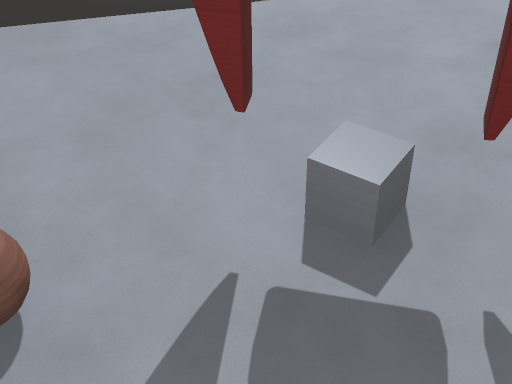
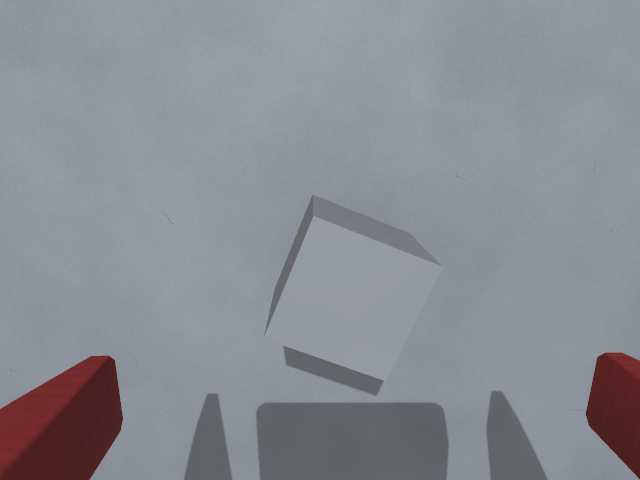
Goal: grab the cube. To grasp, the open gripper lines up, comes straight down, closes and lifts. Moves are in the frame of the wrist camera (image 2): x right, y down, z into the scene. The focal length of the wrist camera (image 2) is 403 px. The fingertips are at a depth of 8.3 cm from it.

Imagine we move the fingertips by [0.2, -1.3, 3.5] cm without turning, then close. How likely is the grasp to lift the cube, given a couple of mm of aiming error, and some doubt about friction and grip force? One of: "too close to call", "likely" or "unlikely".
likely

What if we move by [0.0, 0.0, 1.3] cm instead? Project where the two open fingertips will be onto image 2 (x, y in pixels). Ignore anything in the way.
[146, 369] and [554, 366]

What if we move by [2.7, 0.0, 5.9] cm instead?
[281, 326] and [554, 325]
